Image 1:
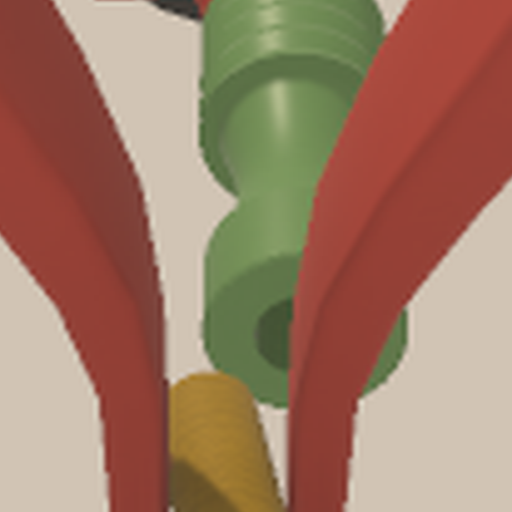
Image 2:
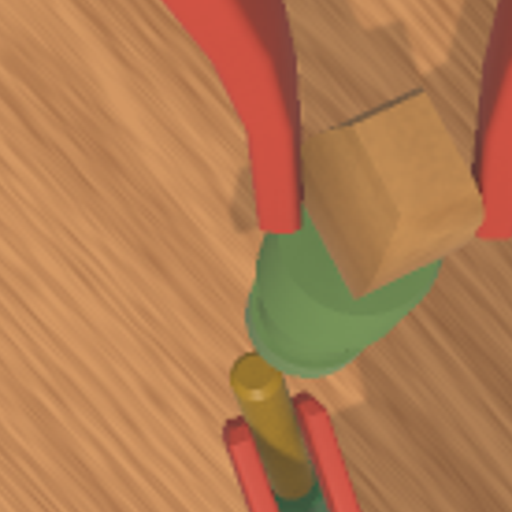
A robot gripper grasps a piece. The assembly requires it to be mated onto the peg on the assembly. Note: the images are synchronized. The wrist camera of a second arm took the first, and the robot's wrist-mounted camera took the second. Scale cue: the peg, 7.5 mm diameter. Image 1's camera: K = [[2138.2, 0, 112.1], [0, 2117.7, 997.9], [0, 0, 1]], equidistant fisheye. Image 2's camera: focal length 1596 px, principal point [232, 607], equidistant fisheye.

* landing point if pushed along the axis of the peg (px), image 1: [327, 397]
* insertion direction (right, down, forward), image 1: [0.04, 0.62, -0.78]
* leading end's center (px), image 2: [307, 316]
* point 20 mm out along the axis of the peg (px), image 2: [234, 315]
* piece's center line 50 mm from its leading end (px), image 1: [293, 30]

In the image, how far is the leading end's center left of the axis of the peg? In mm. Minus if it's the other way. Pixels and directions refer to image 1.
-8.8

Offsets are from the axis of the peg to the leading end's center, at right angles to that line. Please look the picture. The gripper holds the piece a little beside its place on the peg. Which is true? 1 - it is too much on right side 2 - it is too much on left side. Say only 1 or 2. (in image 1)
1
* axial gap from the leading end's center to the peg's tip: 13.2 mm
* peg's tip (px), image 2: [254, 372]
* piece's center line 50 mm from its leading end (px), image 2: [359, 236]
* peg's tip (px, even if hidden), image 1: [206, 412]

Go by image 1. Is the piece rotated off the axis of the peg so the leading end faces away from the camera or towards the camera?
away
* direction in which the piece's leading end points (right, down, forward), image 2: [-0.06, -0.02, 1.00]
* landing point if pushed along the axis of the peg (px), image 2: [316, 354]

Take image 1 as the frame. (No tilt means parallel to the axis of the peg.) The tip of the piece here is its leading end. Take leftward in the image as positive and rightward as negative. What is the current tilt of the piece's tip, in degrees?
9°
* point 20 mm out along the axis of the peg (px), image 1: [186, 320]
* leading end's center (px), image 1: [305, 336]
